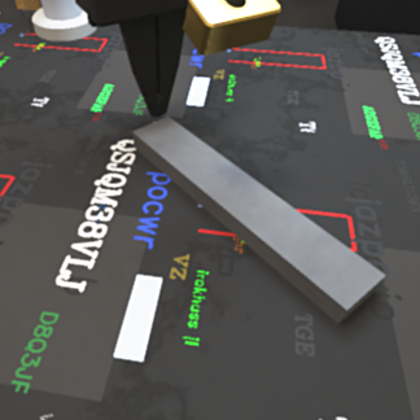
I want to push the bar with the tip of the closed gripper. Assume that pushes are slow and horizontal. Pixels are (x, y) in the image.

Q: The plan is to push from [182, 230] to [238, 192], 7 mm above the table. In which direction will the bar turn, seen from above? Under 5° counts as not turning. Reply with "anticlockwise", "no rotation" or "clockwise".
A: clockwise
